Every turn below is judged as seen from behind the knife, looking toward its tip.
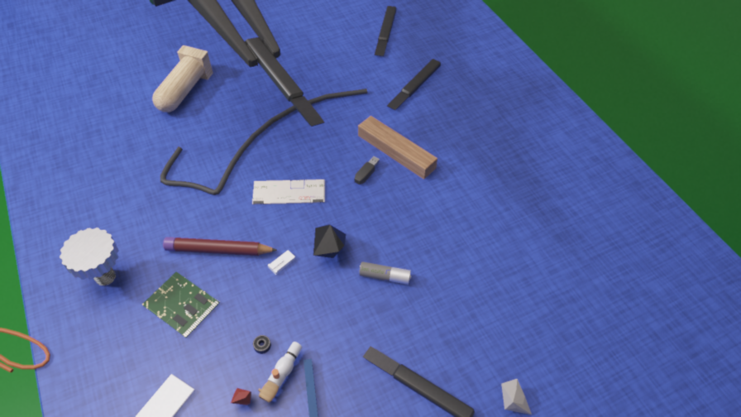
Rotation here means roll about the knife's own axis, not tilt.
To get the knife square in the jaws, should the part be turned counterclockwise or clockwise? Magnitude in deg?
14.0 deg clockwise
